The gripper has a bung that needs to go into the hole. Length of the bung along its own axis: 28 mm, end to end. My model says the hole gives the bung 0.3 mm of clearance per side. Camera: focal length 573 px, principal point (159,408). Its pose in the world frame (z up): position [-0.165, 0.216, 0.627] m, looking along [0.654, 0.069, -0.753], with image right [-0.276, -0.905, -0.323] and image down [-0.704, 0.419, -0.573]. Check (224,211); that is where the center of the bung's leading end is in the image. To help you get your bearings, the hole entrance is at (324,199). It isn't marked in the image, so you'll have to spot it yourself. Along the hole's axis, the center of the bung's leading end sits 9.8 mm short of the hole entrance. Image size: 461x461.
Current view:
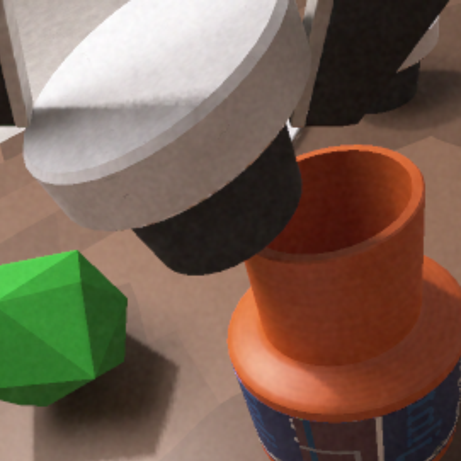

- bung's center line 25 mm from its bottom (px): (149,81)
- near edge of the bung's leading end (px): (232,267)
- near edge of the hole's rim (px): (339,249)
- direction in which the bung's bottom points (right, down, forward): [0.50, 0.46, 0.73]
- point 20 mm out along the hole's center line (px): (310,91)
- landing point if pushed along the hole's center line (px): (237,256)
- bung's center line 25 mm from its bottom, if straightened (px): (181,59)
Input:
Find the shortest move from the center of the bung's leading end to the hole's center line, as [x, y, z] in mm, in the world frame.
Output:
[4.2, -19.2, 0.0]
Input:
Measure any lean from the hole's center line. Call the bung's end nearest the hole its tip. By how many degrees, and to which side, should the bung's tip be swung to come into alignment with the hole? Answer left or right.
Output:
11 degrees, left
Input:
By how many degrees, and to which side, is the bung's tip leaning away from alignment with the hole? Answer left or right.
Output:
11 degrees, right
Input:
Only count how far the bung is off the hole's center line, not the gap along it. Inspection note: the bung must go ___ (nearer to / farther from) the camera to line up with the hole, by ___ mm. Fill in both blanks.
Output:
Farther from, 9.8 mm
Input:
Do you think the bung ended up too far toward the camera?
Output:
Yes
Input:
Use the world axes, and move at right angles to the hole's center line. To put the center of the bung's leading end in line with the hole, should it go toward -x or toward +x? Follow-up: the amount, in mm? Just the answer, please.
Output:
+x, 4.2 mm
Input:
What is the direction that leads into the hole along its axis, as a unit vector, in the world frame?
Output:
[0.00, 0.00, -1.00]
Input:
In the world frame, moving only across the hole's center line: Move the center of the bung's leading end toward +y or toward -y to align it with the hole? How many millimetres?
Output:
-y, 19.2 mm
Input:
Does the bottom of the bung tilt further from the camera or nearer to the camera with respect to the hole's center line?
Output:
further
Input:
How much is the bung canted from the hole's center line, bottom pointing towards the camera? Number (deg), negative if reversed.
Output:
-5
